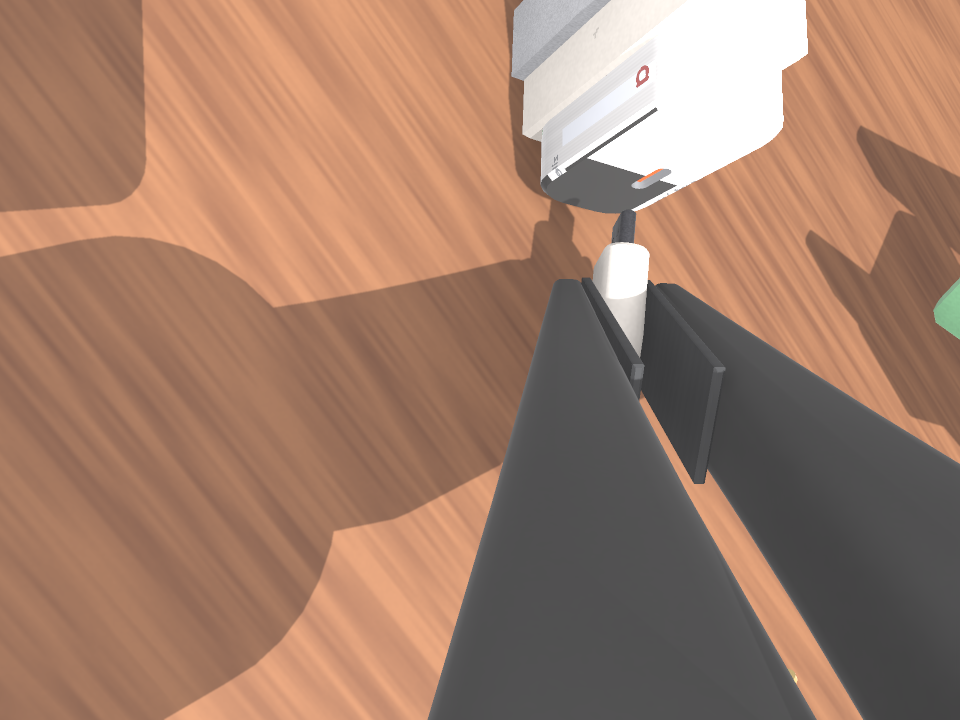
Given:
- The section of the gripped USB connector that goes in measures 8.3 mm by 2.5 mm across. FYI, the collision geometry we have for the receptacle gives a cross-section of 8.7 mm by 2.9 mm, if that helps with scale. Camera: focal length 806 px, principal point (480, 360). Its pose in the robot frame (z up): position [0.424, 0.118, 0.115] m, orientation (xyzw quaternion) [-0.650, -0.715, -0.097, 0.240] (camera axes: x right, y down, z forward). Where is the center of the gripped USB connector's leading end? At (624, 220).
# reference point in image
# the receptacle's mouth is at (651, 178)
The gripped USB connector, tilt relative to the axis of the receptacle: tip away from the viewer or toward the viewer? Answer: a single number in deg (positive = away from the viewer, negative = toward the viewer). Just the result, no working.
4

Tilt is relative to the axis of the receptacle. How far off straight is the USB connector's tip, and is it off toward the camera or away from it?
4°, away from the camera

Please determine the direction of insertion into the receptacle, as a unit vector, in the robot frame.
[-1.00, 0.00, 0.00]

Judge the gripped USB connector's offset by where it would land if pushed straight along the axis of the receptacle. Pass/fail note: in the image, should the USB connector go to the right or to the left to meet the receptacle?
To the right

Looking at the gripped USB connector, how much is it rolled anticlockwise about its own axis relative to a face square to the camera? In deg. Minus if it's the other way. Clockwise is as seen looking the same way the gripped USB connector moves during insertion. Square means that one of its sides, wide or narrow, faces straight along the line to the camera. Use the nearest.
-12

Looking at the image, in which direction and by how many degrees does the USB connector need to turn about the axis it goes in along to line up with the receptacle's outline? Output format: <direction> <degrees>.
clockwise 24

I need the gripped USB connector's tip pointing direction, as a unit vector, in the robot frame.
[-0.99, 0.10, -0.01]

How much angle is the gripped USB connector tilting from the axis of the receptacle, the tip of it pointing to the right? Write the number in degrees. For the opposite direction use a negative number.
4

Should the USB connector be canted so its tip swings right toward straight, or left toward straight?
Left

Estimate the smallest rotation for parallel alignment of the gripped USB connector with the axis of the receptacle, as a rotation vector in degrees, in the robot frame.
[0, 1, 6]

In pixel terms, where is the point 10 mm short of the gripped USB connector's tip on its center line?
(619, 275)

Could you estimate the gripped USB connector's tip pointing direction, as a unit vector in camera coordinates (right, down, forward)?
[0.13, -0.95, 0.27]

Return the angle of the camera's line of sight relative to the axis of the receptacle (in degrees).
65°

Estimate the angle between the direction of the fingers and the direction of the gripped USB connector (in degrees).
53°

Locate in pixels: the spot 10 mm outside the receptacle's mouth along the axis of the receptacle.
(651, 235)

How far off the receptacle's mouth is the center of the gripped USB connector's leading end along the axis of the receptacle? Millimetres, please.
7.2 mm

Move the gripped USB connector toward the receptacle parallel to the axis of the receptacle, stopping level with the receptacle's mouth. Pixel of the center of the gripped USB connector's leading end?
(624, 179)

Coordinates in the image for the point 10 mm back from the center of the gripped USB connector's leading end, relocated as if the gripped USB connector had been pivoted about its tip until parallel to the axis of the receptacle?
(624, 277)
